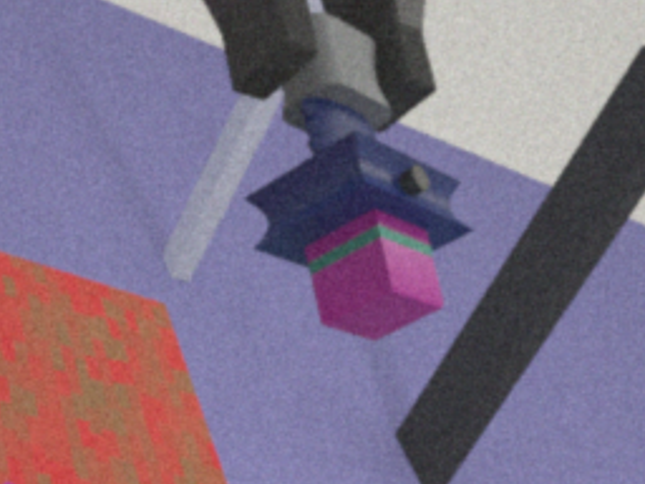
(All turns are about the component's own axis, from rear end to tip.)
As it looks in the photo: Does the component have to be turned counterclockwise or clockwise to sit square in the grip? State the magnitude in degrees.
Counterclockwise, 10.3 degrees
